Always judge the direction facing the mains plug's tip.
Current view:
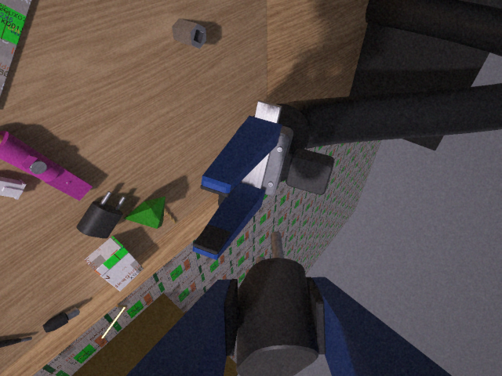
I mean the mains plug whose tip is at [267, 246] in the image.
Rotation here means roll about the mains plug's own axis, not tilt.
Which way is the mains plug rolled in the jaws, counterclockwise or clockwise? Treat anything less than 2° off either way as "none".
counterclockwise
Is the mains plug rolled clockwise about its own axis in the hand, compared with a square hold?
no
